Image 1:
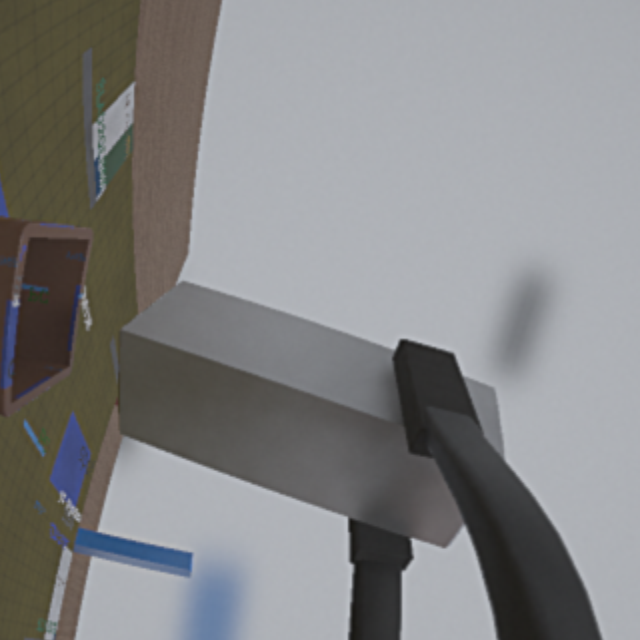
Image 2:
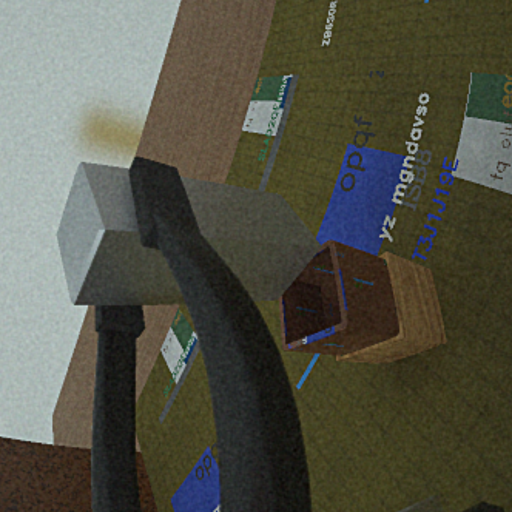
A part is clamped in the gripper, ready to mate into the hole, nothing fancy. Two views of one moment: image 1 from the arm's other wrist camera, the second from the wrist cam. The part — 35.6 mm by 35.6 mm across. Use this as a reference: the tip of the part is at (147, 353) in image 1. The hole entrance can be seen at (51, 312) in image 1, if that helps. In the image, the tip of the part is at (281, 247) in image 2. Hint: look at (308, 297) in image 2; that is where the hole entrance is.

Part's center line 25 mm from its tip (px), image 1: (222, 379)
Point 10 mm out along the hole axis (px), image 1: (83, 318)
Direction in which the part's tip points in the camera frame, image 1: [-0.94, -0.33, -0.03]
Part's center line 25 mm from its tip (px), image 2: (244, 244)
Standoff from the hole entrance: 25.4 mm
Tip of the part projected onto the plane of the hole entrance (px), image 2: (317, 257)
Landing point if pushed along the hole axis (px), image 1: (70, 338)

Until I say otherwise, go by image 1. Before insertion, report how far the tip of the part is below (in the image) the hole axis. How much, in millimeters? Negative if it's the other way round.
+6.2

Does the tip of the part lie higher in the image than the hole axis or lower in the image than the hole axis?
Lower

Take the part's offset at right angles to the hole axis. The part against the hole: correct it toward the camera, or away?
toward the camera

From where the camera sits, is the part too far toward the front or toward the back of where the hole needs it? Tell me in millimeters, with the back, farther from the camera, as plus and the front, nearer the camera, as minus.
+19.6 mm

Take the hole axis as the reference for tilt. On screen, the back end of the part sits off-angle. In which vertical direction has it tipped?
Down

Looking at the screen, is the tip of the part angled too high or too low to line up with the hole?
Too high

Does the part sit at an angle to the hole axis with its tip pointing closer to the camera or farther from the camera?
Farther

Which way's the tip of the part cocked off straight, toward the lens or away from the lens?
Away

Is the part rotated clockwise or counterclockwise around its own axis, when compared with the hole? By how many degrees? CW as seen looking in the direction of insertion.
20° counterclockwise

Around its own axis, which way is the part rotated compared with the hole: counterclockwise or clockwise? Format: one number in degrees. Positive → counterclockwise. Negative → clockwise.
+20

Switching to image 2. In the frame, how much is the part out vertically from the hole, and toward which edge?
20.6 mm, toward the top edge

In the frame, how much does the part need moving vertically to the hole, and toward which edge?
20.6 mm, toward the bottom edge
